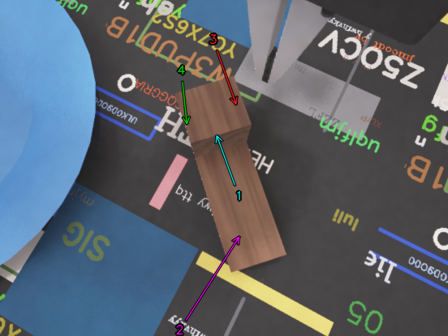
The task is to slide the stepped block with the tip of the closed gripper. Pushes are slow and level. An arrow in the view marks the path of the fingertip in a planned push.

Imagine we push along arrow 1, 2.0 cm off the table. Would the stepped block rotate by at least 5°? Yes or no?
No

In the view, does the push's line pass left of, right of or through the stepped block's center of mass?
Through it

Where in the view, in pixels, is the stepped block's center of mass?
(224, 158)

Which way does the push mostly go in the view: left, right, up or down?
up
